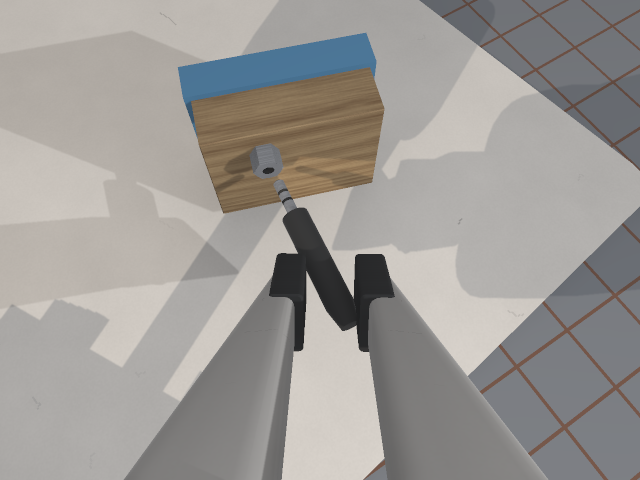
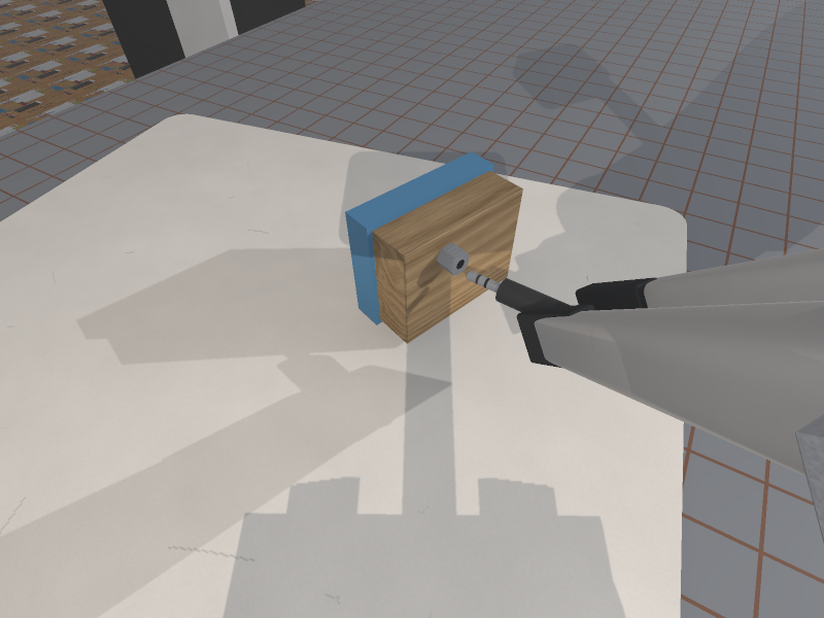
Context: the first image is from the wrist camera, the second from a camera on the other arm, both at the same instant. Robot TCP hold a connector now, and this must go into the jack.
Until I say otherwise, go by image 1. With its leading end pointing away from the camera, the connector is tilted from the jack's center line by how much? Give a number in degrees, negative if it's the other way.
3

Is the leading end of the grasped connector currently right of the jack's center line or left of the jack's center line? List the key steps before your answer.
Leading end at (277, 182), jack at (268, 170)
Gap along the axis ≈ 1.9 mm
Pushed straight in, it lands at (276, 177)
Its miss has a component of 6.4 px right
Scale that way ≈ 3.14 px/mm
Offset = 6.4 / 3.14 = 2.0 mm
Answer: right

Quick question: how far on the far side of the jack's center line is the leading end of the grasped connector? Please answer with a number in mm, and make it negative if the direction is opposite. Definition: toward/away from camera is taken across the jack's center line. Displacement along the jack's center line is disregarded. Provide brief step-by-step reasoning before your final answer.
Image 1: leading end at (277, 182), jack at (268, 170)
Image 2: leading end at (467, 274), jack at (460, 264)
Let g be the gap along the axis, d the offset away from image 1's camera, and s the offset to the right in image 1
s ≈ 2.0 mm
In image 1 it looks 4.2 mm out along the axis: 0.85 g + 0.53 d = 4.2
In image 2 it looks 1.4 mm across the axis (down is positive): 0.61 d - 0.79 s = 1.4
Solving: g = 1.9 mm, d = 4.9 mm
Answer: 4.9
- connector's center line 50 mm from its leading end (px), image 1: (345, 315)
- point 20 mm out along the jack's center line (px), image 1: (281, 226)
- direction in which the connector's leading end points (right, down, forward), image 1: [-0.42, -0.80, 0.43]
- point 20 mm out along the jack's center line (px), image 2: (503, 295)
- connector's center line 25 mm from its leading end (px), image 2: (531, 302)
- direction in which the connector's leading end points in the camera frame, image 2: [-0.78, -0.41, 0.47]
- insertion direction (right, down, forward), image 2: [-0.65, -0.55, 0.52]
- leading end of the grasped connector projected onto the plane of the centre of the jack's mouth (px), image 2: (464, 271)

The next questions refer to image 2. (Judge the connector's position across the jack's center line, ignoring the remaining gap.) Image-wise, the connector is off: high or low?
Low

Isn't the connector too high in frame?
No
